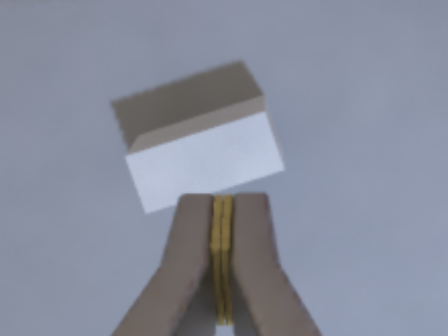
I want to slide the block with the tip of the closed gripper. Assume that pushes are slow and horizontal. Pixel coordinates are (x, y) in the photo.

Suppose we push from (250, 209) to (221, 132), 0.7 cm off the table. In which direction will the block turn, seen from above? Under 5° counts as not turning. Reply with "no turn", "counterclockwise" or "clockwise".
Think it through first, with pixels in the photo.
In the photo, it goes mostly up.
The center of mass is at (207, 151). Projected to the push's height, it's at (209, 146).
The push's line passes right of the center of mass.
Pushing up, right of the center of mass, turns it counterclockwise.
Answer: counterclockwise
